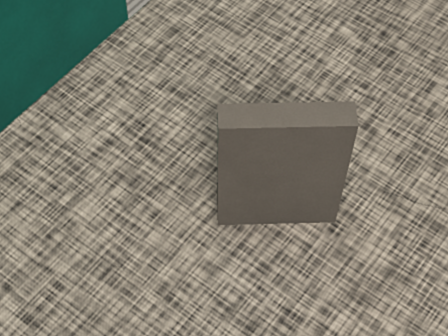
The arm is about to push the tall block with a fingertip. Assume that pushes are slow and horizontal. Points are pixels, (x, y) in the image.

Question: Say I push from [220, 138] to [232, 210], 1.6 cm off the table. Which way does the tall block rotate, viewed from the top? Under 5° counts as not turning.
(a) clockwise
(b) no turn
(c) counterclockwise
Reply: c
